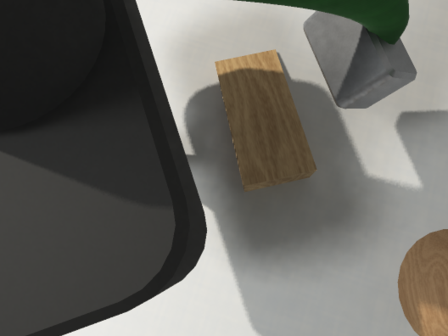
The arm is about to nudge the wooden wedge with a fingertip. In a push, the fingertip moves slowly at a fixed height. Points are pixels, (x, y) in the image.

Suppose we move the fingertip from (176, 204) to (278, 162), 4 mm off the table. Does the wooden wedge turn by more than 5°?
Yes
